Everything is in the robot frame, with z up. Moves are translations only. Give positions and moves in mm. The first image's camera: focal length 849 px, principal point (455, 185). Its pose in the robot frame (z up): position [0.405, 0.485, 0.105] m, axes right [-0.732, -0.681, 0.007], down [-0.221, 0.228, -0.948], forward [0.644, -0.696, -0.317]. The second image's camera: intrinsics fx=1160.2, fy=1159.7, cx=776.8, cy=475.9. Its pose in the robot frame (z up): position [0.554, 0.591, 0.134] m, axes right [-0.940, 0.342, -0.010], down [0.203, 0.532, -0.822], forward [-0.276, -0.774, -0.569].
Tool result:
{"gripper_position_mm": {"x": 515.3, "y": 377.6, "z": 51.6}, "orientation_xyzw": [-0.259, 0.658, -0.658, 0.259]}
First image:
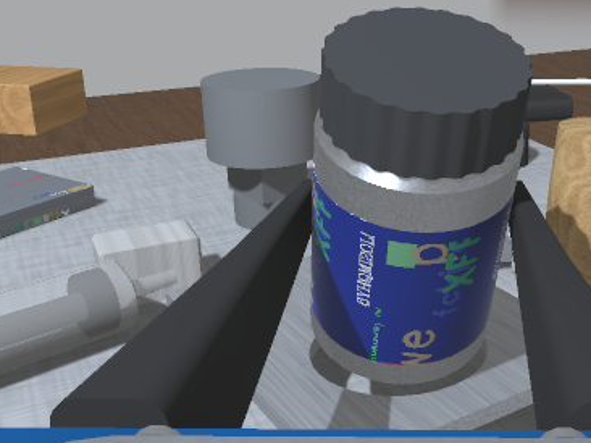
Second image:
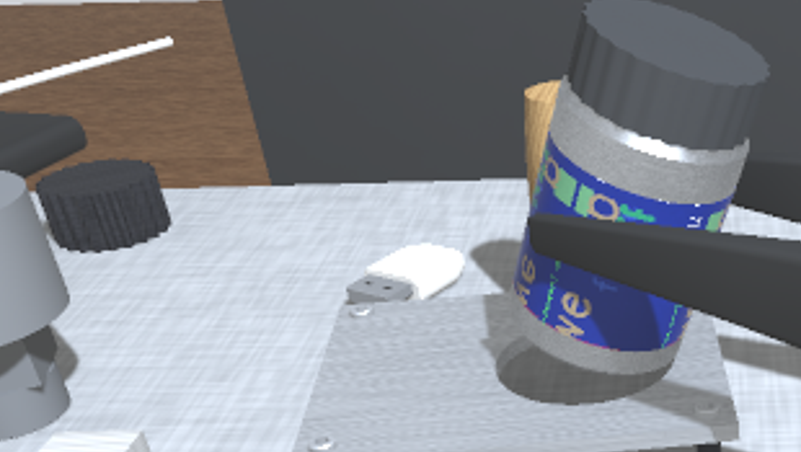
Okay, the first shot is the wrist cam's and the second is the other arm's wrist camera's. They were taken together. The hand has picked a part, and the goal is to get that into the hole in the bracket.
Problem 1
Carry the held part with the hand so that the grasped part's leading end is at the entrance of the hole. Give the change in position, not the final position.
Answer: {"x": 2.0, "y": -1.9, "z": -7.5}
